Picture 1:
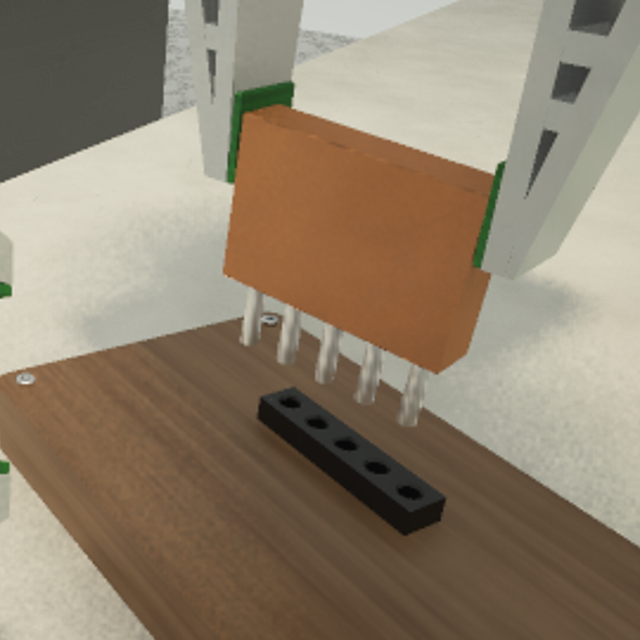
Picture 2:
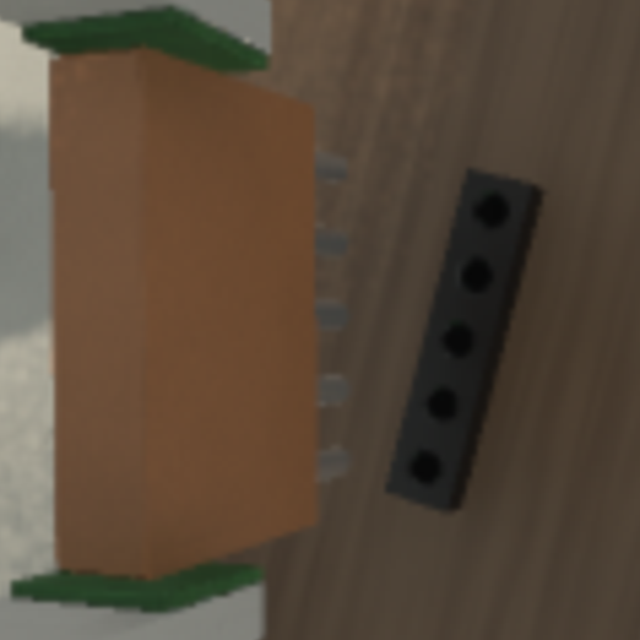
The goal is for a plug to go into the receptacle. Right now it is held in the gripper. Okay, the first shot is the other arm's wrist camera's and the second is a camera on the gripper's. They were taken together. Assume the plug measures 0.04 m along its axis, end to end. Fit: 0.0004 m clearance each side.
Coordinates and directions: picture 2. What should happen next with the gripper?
Tilt the plug's tail end 2.7° up in the image, pivoting on its leading end. Twist it 14.9° clockwise, as seen from its tail end. Shift the plug 1.5 mm down in the image and 8.3 mm toward the camera. Then guide it straight in.
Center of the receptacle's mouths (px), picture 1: (346, 443)
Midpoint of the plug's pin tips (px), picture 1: (323, 379)
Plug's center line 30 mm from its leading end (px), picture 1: (359, 210)
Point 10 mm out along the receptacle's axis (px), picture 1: (355, 395)
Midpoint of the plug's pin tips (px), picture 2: (336, 316)
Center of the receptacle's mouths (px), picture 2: (456, 340)
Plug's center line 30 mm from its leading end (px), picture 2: (172, 315)
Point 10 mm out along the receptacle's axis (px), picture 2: (424, 338)
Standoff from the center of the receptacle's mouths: 15.5 mm
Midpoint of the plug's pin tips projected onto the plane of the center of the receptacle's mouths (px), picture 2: (395, 322)
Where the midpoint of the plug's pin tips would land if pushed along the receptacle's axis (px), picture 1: (310, 455)
